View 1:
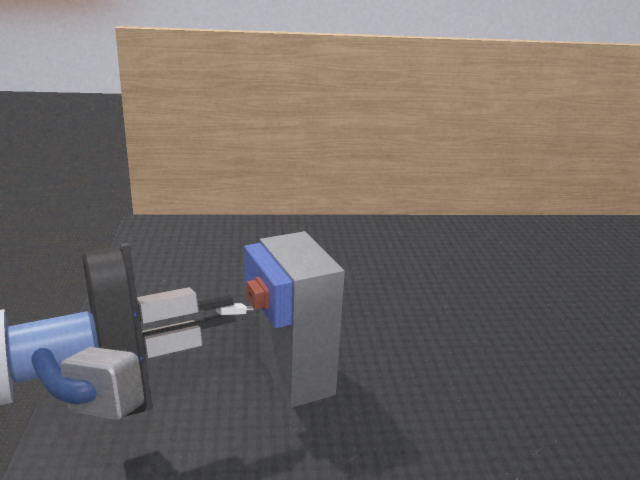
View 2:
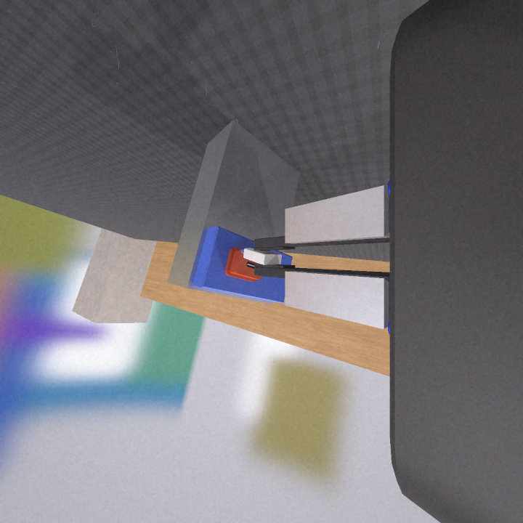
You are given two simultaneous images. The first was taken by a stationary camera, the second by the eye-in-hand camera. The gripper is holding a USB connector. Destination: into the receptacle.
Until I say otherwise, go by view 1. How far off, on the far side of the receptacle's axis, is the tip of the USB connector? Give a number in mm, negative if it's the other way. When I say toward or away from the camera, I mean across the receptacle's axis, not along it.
-3
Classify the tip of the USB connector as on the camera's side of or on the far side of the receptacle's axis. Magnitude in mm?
camera's side, 3 mm
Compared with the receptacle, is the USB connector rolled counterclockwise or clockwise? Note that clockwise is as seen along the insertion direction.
counterclockwise
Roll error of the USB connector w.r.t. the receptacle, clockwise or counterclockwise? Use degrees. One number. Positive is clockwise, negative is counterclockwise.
-15.7
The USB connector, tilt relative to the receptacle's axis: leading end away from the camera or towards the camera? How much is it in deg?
away, 6.8°
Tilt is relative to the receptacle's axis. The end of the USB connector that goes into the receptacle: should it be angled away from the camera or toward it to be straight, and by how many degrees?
Toward the camera, 6.8°
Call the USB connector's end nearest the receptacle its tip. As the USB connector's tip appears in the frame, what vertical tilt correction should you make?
Tip tilted up
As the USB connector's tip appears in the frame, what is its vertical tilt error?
Tip tilted down
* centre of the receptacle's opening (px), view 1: (250, 295)
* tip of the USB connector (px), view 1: (252, 308)
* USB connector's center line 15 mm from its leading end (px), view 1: (234, 309)
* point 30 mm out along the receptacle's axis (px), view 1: (215, 302)
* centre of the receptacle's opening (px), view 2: (252, 265)
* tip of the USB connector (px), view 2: (246, 251)
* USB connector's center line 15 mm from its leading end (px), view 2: (259, 255)
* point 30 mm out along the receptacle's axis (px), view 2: (283, 266)
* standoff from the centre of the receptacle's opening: 2 mm
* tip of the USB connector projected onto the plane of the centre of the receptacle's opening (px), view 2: (244, 251)
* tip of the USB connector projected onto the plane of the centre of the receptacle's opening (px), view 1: (254, 307)
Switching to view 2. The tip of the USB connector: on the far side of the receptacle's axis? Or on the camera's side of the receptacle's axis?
camera's side
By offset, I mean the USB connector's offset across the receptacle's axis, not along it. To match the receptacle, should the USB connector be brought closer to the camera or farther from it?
Farther
